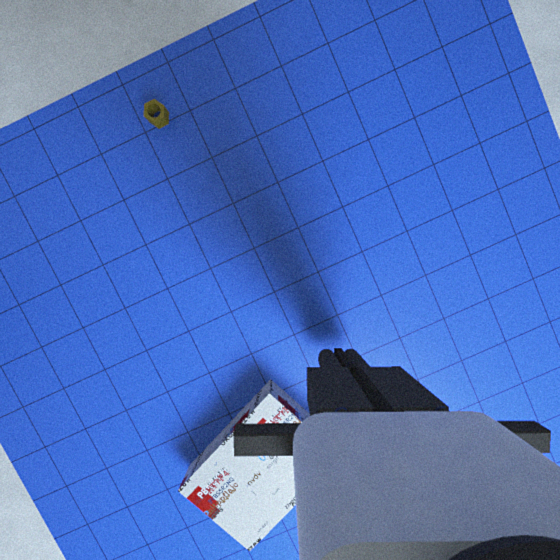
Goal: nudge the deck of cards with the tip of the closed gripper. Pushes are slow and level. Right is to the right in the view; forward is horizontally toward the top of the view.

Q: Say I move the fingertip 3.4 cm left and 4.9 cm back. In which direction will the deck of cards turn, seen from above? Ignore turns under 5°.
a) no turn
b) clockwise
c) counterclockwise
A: a

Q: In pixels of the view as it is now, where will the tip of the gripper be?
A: (286, 427)

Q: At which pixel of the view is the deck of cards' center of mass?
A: (260, 462)
